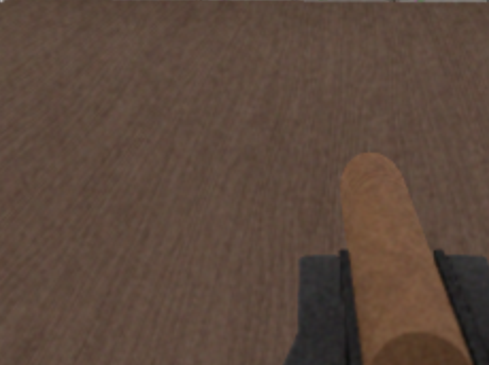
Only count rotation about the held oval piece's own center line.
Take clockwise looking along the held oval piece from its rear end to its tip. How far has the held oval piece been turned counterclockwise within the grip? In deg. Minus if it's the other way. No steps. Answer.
15
